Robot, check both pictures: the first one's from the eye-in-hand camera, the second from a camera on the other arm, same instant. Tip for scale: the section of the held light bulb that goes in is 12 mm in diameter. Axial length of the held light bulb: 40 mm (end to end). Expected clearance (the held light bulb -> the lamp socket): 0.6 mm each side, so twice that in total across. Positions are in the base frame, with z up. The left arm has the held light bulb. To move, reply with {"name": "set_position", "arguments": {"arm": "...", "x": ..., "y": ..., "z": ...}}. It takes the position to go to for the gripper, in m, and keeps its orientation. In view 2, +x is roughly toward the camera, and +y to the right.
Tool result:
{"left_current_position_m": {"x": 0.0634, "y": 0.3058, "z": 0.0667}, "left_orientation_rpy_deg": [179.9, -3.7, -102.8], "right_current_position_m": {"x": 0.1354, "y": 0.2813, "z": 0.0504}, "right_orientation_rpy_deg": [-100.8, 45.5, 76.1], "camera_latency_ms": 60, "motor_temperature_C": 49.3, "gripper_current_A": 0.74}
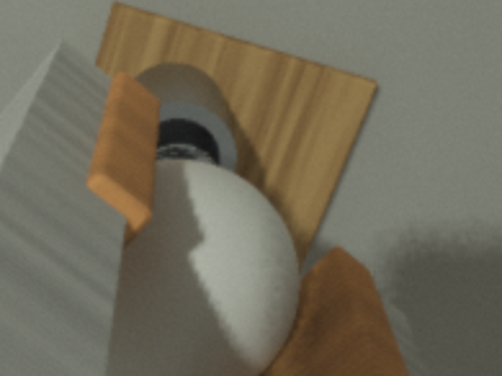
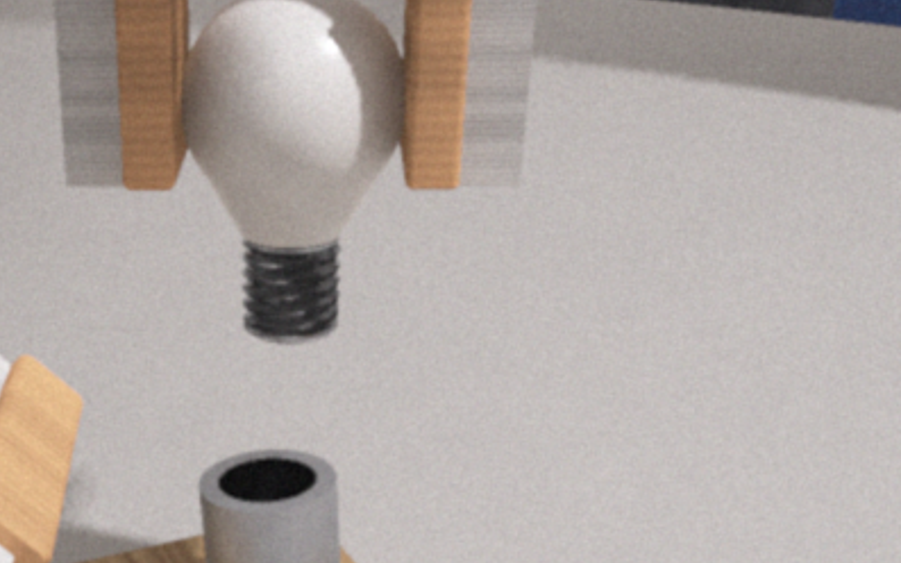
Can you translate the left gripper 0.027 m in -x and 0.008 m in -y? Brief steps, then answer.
Now at {"x": 0.0634, "y": 0.3058, "z": 0.0667}
Move by {"x": -0.0270, "y": -0.0080, "z": 0.0000}
x: 0.0634 - 0.0270 = 0.0364
y: 0.3058 - 0.0080 = 0.2978
z: 0.0667 + 0.0000 = 0.0667
So: {"name": "set_position", "arguments": {"arm": "left", "x": 0.0364, "y": 0.2978, "z": 0.0667}}

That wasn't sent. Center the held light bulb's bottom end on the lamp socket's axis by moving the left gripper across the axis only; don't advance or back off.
{"name": "set_position", "arguments": {"arm": "left", "x": 0.0585, "y": 0.3023, "z": 0.0667}}
